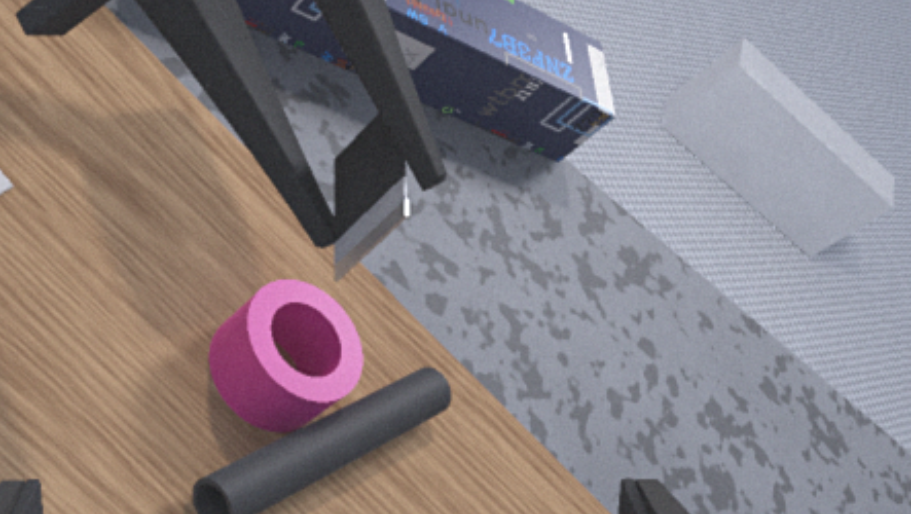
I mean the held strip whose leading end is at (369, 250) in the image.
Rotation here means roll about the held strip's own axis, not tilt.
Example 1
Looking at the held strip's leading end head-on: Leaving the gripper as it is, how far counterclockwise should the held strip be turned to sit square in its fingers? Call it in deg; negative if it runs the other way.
-17
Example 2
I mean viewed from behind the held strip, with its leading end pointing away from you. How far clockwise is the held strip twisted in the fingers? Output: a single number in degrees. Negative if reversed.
17
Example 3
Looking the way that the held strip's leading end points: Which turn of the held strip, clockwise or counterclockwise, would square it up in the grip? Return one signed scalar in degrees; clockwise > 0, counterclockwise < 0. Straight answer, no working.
-17
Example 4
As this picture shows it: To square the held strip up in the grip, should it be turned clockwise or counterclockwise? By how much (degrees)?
17° clockwise
